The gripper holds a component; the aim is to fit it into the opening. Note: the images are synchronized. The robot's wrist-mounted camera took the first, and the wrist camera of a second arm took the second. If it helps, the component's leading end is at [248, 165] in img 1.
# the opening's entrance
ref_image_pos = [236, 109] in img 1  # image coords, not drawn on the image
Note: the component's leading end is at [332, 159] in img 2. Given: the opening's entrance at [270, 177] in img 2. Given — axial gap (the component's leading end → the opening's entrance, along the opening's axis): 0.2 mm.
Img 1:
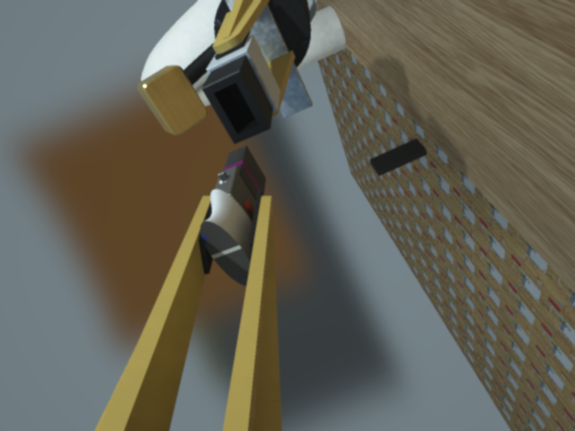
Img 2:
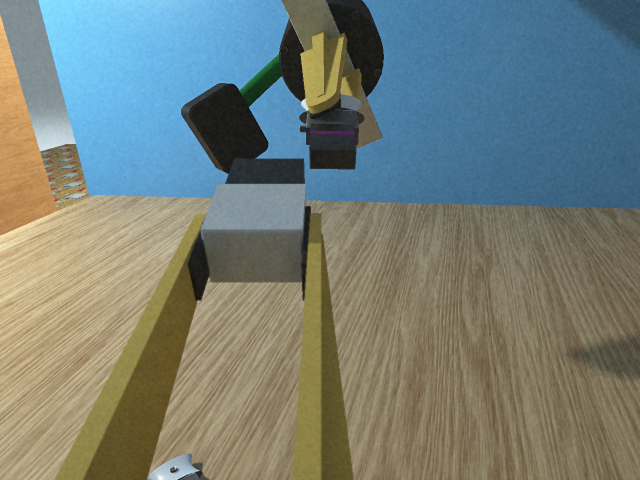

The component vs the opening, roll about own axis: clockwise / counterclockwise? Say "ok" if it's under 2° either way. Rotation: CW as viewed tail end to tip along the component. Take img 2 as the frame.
ok

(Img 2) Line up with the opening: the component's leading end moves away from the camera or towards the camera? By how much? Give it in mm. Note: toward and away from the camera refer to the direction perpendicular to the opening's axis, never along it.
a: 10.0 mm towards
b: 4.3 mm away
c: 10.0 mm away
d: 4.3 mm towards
c

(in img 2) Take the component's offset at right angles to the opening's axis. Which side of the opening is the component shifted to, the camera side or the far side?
The camera side, 10.0 mm.

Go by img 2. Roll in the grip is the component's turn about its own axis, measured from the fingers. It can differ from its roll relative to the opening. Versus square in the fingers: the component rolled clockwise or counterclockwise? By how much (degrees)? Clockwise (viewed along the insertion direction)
Counterclockwise, 25°

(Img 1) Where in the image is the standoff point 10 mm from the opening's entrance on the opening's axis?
[233, 119]

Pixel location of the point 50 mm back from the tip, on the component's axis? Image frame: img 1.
[231, 241]

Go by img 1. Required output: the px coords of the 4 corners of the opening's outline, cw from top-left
[213, 93], [235, 82], [258, 125], [237, 134]

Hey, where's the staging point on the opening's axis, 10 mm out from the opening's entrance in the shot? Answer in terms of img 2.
[273, 165]

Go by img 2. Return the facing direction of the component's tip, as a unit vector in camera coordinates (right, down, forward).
[0.00, 0.58, -0.82]

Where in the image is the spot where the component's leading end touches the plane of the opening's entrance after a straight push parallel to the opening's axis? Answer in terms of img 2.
[332, 159]

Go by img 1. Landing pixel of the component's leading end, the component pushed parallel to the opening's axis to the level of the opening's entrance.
[248, 164]
